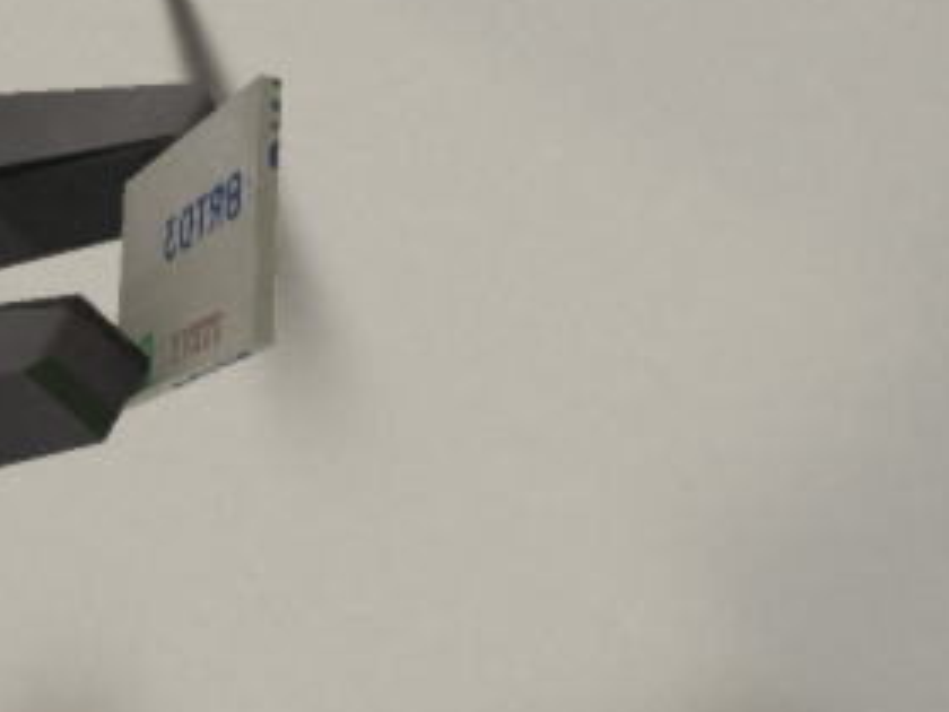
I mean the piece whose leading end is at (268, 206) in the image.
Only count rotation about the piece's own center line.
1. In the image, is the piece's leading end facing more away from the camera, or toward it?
toward
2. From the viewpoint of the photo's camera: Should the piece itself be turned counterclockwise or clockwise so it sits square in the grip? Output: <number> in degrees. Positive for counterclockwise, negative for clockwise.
-28
